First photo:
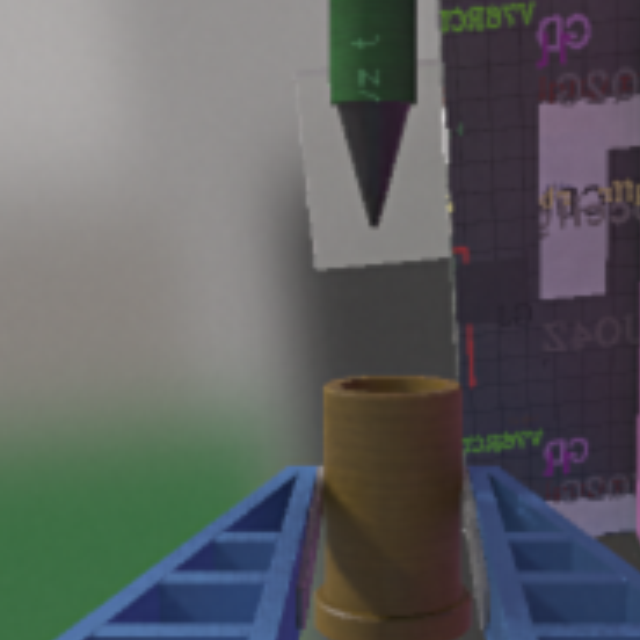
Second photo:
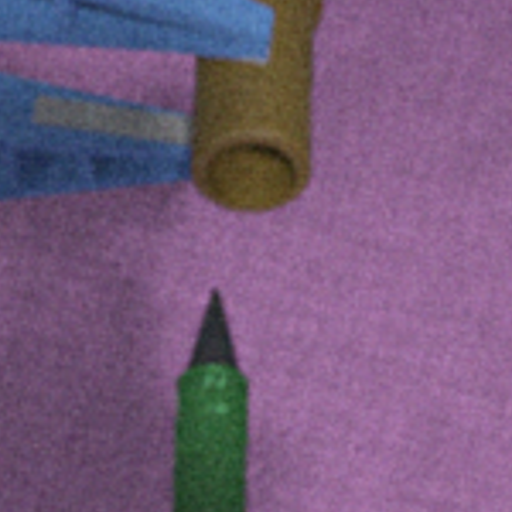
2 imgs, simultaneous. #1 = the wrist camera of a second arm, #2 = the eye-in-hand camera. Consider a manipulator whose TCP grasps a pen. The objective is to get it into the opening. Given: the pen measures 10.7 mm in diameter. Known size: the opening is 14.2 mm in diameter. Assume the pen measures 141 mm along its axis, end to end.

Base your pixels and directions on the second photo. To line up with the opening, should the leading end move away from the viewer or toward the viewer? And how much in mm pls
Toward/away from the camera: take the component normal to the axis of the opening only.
2.4 mm away
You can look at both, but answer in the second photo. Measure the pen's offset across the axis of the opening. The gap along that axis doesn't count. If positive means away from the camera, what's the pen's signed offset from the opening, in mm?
-2.4 mm
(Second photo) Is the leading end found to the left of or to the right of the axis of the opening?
left
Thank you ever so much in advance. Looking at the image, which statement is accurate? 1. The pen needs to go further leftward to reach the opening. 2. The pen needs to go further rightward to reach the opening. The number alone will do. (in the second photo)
2
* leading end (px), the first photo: (374,227)
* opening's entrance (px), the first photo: (392,384)
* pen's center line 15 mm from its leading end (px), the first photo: (373,103)
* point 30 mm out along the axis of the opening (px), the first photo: (392,152)
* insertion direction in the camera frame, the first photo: [0.00, 0.98, 0.18]
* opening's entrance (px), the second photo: (251,176)
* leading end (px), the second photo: (215,290)
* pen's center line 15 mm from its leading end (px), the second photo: (212,384)
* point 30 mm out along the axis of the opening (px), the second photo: (246,358)
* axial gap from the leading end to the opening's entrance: 20.6 mm
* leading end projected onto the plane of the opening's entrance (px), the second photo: (219,164)
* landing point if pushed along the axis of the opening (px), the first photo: (374,390)
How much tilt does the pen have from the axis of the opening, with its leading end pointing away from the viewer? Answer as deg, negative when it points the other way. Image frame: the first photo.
0
